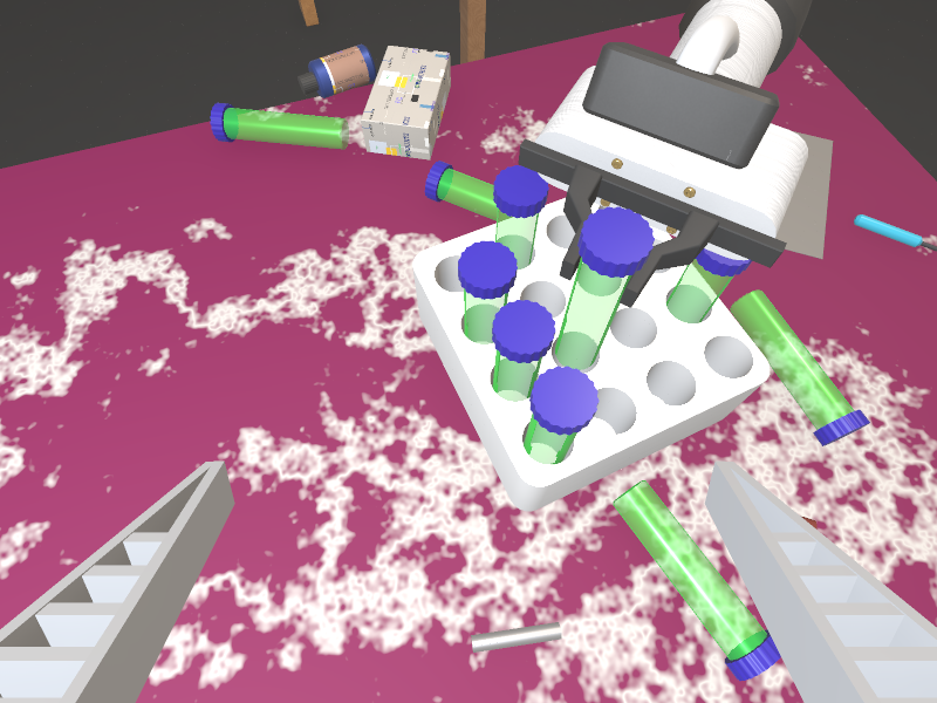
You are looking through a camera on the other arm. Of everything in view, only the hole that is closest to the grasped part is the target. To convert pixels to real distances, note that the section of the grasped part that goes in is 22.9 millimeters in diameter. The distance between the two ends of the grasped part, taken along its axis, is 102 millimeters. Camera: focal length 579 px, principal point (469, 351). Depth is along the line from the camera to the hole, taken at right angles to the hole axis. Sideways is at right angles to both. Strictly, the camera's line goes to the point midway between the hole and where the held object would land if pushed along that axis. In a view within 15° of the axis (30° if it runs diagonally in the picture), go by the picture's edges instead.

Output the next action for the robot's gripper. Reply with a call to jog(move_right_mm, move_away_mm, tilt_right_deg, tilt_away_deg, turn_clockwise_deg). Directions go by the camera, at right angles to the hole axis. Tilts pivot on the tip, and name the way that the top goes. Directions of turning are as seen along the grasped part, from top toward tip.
jog(0.0, 0.0, 0, 0, 0)

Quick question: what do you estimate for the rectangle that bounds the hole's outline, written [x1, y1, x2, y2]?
[551, 331, 599, 374]

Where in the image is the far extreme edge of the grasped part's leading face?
(581, 337)

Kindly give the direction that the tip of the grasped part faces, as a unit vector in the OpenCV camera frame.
[0.00, 0.45, 0.89]

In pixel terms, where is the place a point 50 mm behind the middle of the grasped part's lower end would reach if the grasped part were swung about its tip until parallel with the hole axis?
(593, 304)

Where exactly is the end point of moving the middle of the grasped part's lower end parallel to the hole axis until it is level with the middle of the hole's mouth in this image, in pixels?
(575, 352)
